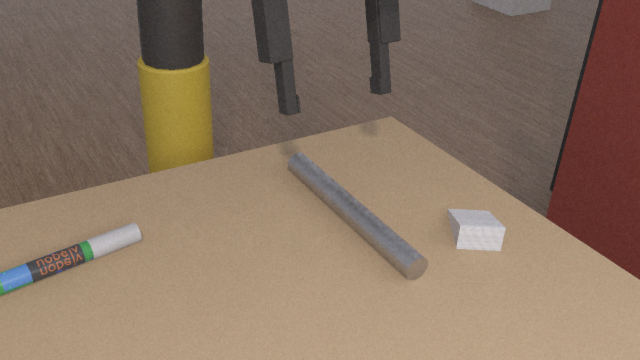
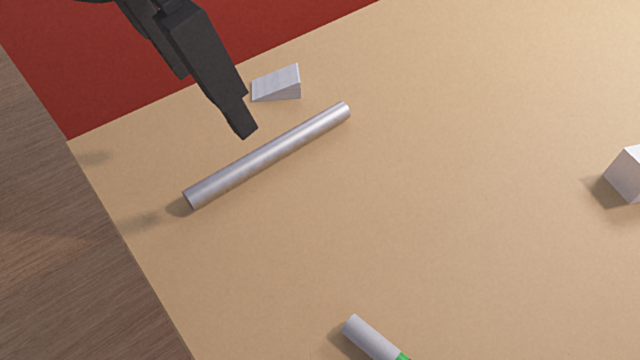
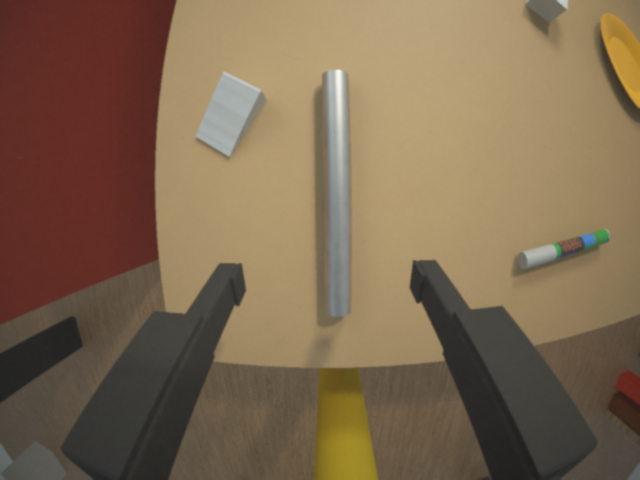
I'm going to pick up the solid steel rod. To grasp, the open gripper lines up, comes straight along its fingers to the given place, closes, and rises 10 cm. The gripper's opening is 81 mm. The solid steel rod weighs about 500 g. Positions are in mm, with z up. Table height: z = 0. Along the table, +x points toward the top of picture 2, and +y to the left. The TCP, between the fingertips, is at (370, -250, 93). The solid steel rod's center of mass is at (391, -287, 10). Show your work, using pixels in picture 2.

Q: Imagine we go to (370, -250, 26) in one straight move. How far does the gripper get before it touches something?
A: Path of the gripper's tip: (213, 99) to (229, 156)
Height above the table: 93 mm to 26 mm
Nothing is in the way.
Answer: All the way
